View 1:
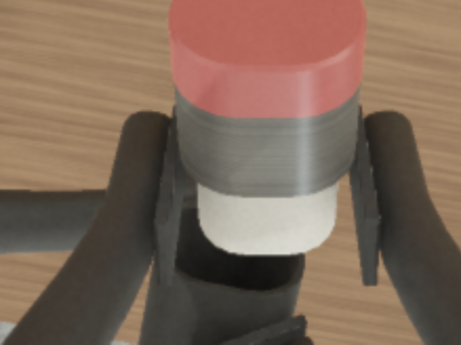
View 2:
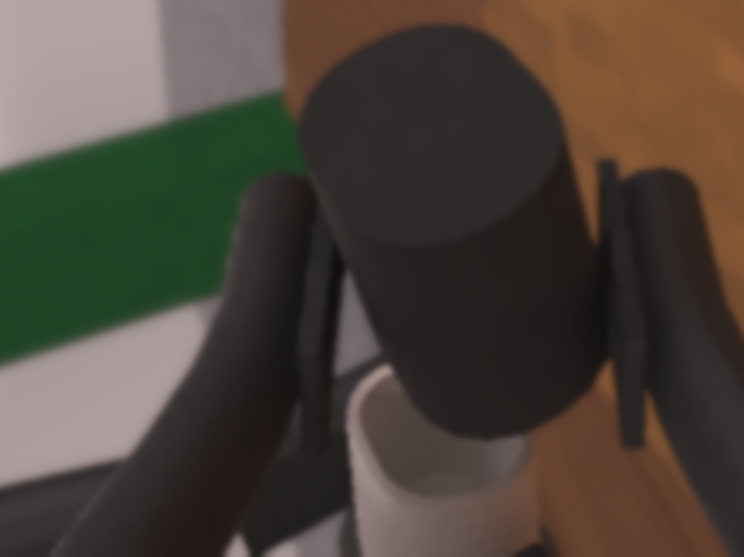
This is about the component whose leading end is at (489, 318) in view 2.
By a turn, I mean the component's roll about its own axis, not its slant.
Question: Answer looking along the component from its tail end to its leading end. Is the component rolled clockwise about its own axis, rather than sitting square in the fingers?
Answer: no
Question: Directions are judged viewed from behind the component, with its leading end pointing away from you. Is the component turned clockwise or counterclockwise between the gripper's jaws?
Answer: counterclockwise
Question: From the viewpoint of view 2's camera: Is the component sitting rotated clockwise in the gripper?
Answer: no
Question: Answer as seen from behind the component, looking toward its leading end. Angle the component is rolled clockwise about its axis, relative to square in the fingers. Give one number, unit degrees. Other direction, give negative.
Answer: -28.8
